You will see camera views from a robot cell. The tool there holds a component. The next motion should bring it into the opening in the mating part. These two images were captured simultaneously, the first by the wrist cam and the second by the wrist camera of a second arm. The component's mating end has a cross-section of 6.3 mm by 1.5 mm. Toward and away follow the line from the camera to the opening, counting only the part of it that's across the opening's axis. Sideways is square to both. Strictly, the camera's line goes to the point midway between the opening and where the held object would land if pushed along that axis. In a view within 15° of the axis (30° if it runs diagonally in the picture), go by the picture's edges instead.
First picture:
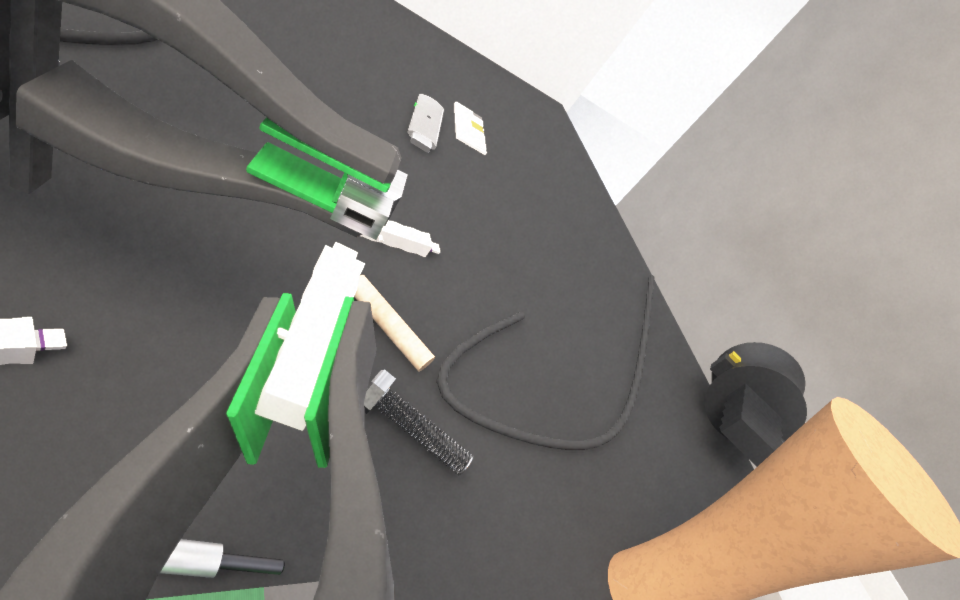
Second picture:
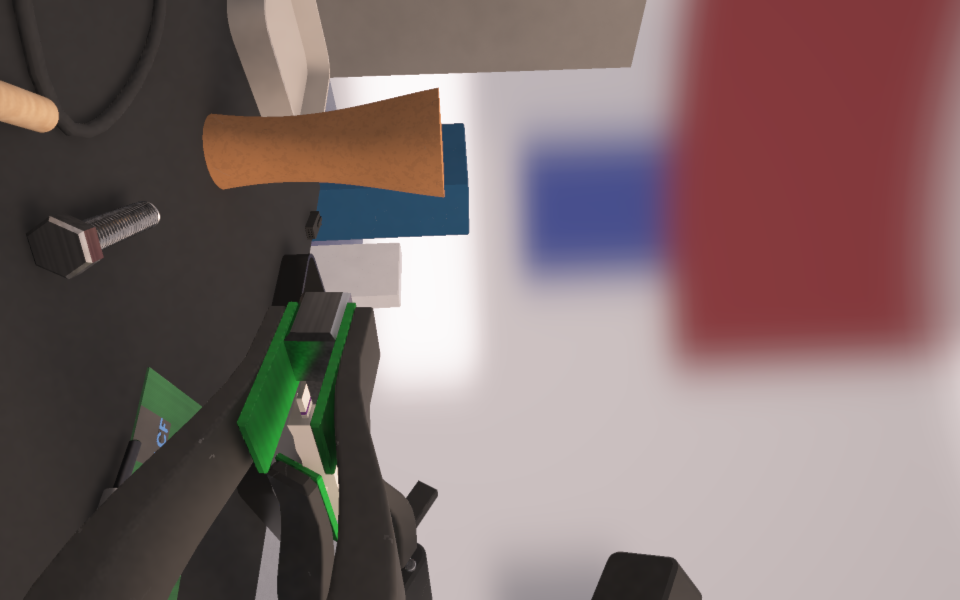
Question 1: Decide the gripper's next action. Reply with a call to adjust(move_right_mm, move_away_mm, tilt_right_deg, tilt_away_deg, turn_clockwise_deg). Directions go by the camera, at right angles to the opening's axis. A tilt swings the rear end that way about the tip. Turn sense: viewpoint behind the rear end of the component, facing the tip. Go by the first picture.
adjust(0.5, -9.1, 0, 0, -1)

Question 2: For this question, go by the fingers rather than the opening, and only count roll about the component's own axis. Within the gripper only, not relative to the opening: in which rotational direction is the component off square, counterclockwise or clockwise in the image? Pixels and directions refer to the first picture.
Clockwise

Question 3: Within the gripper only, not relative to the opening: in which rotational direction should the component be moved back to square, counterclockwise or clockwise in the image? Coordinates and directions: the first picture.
Counterclockwise
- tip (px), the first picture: [345, 249]
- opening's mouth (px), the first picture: [359, 218]
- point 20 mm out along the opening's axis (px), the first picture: [342, 262]
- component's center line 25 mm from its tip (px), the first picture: [323, 309]
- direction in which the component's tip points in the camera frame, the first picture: [0.04, -0.65, 0.76]
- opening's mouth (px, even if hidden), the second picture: [335, 383]
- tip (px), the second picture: [301, 389]
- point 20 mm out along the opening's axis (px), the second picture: [348, 432]
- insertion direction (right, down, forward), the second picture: [-0.01, -0.75, -0.66]
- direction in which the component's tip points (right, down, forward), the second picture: [-0.01, -0.75, -0.66]
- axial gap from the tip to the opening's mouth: 3 mm
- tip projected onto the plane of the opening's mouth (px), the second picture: [299, 382]
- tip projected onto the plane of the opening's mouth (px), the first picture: [347, 243]
